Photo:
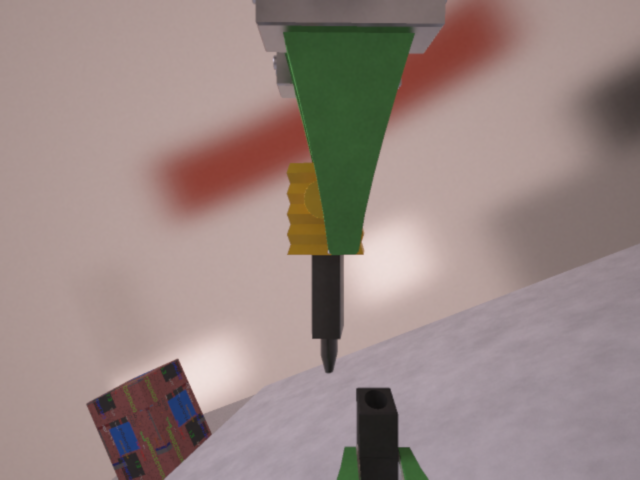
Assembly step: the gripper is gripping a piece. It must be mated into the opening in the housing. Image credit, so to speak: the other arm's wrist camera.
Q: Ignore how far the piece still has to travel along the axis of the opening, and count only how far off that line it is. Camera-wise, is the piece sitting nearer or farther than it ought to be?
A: farther
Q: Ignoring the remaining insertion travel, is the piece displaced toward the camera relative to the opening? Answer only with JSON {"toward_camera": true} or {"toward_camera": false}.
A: {"toward_camera": false}
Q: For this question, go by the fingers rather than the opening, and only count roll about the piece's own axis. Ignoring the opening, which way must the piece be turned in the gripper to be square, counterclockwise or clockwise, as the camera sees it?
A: It must be turned counterclockwise in the gripper.
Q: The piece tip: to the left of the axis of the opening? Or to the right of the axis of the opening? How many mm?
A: 14 mm left
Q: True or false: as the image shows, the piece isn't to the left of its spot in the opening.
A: False
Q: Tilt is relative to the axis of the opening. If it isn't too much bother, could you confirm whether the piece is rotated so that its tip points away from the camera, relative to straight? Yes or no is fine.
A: No
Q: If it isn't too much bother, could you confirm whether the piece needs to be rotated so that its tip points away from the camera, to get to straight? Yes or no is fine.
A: Yes
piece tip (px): (329, 370)
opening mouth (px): (375, 399)
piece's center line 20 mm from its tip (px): (328, 304)
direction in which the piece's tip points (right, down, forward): [0.00, 1.00, 0.03]
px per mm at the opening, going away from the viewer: 1.5
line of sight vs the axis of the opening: 65°
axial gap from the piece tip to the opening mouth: 8 mm
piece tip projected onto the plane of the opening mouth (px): (329, 394)
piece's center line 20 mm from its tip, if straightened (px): (328, 304)
